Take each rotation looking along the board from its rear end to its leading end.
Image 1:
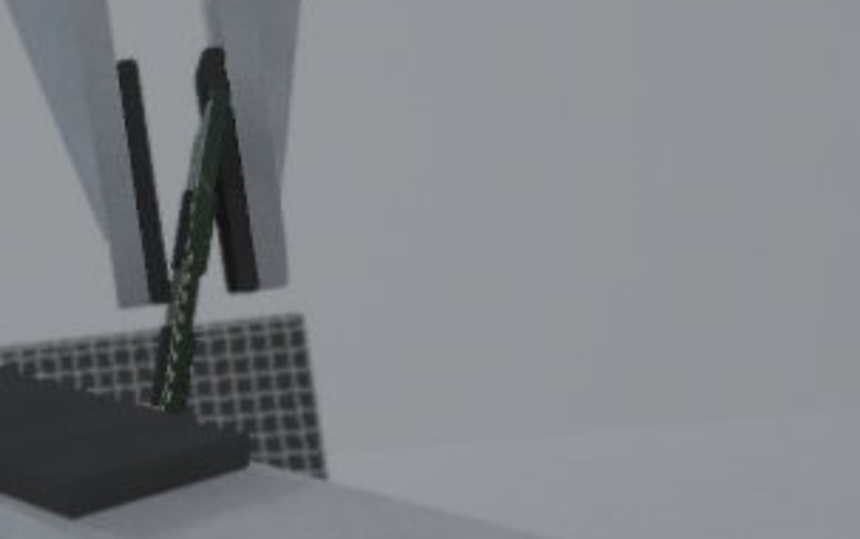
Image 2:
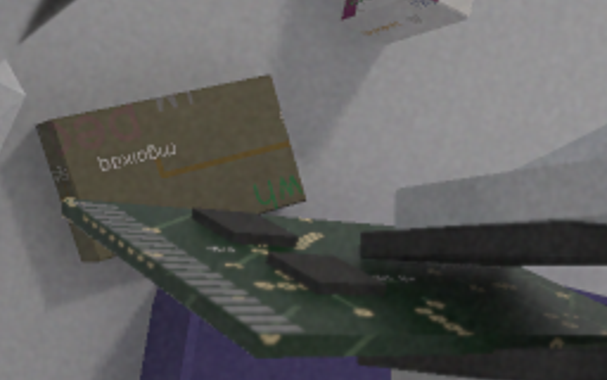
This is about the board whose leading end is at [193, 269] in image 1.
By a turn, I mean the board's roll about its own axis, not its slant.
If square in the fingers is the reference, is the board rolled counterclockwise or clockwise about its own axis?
counterclockwise
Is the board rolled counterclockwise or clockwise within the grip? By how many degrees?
counterclockwise, 17 degrees
